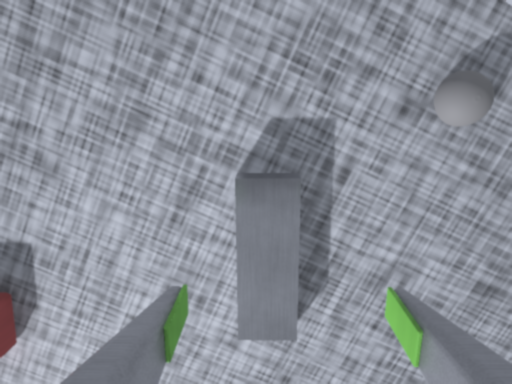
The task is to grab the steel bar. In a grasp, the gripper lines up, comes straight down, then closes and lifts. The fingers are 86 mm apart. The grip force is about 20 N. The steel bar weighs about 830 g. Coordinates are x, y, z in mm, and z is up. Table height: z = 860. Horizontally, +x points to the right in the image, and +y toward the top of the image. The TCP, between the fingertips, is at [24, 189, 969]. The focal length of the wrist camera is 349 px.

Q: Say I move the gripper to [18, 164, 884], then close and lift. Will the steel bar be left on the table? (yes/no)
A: yes

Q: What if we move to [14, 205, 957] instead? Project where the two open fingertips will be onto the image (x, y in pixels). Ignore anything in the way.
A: [171, 252] and [357, 254]

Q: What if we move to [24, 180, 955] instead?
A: [195, 300] and [374, 303]
